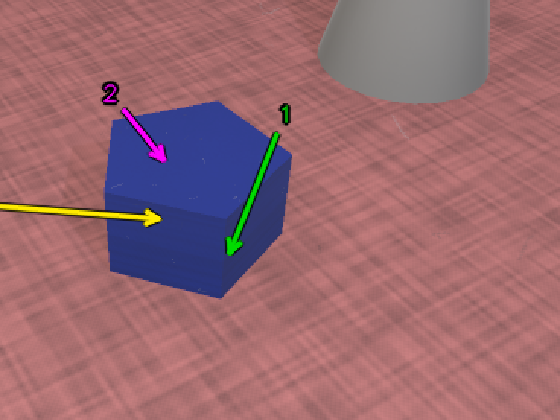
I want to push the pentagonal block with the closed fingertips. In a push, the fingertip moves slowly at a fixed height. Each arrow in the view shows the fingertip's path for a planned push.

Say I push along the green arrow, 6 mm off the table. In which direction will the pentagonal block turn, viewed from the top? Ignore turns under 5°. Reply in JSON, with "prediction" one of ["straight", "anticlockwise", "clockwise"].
{"prediction": "clockwise"}
